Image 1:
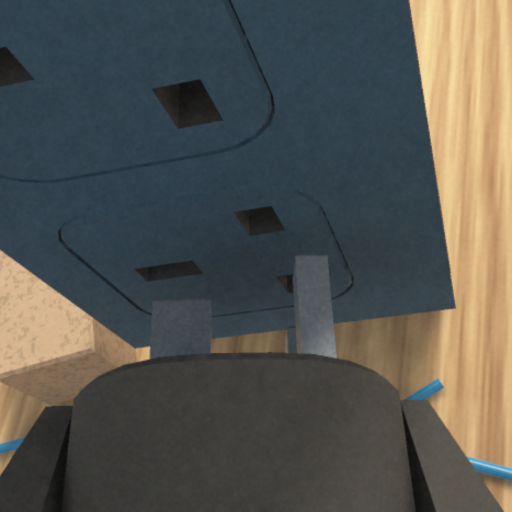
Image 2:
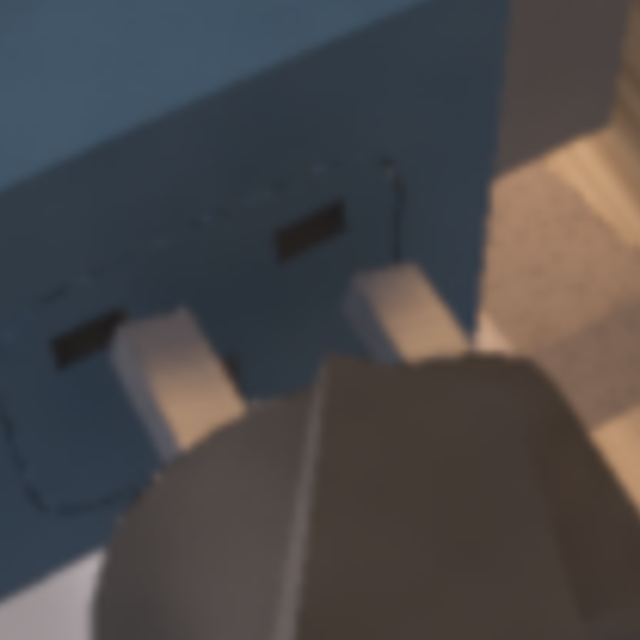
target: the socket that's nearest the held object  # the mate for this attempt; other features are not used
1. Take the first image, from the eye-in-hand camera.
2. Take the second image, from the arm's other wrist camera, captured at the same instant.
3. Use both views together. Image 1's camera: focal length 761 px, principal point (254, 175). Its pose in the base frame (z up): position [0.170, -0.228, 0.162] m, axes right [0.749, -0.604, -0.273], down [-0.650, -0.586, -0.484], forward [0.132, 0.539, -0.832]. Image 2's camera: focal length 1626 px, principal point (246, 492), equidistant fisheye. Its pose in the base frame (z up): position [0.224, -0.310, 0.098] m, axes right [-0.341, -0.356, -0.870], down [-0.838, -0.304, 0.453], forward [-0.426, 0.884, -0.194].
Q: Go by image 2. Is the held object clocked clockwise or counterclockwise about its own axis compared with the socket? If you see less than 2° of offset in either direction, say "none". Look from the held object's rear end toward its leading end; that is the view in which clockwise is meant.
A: clockwise
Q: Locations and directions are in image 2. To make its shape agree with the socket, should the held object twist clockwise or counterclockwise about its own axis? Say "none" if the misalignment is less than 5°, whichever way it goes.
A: counterclockwise
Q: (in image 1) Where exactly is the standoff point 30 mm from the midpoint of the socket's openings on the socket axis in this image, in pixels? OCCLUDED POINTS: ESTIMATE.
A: (219, 483)
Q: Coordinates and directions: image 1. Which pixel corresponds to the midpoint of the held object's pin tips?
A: (236, 302)
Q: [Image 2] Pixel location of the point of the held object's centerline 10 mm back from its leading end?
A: (292, 462)
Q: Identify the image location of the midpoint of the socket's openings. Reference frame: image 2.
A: (211, 344)
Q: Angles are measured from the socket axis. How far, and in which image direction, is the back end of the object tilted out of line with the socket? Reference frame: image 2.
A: 4° to the left
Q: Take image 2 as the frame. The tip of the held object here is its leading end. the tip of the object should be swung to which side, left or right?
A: left
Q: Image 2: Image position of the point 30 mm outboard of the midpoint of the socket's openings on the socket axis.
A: (382, 596)
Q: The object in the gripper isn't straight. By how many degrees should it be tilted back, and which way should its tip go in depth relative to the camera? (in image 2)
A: 2°, tip toward the camera
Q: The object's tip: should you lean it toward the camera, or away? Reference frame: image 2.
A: toward
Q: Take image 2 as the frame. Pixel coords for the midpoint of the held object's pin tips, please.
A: (242, 377)
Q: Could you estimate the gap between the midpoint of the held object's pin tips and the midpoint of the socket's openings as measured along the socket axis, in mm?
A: 6 mm
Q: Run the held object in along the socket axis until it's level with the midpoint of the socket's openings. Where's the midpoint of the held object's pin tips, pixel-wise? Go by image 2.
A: (209, 327)
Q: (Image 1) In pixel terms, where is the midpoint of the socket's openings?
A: (217, 264)
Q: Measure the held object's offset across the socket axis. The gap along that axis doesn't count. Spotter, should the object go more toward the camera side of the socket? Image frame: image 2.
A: No
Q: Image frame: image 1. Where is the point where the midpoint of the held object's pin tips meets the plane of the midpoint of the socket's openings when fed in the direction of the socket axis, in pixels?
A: (235, 261)
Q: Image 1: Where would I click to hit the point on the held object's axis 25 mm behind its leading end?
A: (238, 490)
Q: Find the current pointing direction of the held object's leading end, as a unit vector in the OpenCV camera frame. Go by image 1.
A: [-0.03, -0.82, 0.57]
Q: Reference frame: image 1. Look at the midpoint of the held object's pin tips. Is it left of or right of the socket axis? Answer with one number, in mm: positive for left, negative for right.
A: -3
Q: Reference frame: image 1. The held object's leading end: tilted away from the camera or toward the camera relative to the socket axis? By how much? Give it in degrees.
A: away, 4°
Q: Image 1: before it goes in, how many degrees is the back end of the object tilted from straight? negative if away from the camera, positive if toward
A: +4°
